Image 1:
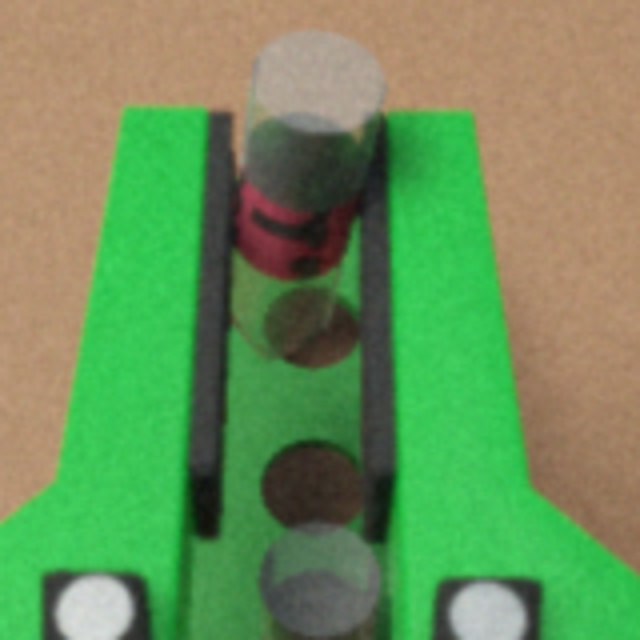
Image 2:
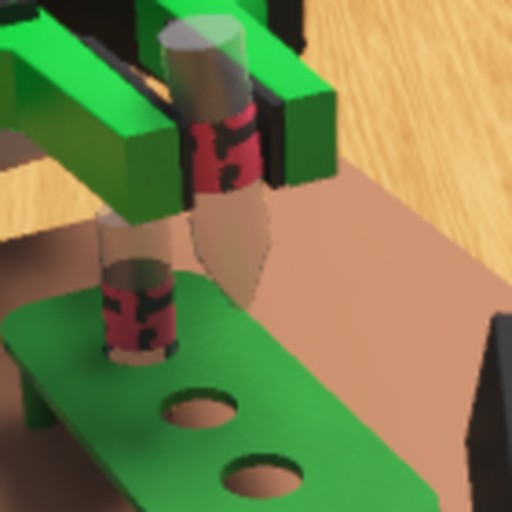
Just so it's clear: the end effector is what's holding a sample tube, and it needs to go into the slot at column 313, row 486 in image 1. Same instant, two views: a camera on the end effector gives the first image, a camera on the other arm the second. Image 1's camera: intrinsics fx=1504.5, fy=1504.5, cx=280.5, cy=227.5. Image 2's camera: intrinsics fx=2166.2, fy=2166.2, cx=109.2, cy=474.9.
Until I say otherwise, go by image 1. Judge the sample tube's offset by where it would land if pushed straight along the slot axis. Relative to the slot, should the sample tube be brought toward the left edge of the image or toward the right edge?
It should be brought toward the right edge.
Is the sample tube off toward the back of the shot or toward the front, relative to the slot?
Toward the back
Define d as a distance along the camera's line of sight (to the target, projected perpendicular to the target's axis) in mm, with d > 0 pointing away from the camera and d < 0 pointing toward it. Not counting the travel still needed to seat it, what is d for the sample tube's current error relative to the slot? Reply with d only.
5.5
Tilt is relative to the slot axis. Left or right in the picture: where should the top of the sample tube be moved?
Left
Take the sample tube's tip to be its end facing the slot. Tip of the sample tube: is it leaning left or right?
Left.
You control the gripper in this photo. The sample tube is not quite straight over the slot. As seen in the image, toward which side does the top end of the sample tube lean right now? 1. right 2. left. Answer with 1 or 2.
1
